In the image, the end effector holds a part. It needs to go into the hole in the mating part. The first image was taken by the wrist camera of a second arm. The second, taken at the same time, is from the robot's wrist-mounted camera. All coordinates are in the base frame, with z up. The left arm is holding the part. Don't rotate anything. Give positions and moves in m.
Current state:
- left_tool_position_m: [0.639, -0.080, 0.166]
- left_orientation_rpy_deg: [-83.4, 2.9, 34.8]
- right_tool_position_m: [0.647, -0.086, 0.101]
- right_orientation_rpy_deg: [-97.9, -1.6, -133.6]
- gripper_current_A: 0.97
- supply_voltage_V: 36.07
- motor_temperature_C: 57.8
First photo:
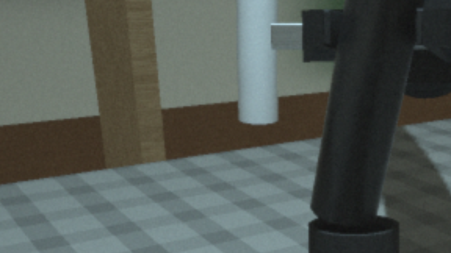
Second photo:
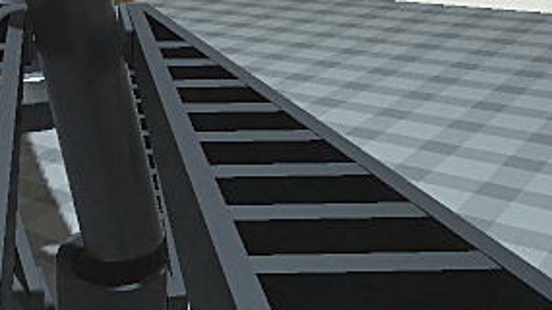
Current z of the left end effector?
0.166

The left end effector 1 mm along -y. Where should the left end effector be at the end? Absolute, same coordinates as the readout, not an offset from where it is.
[0.639, -0.081, 0.166]
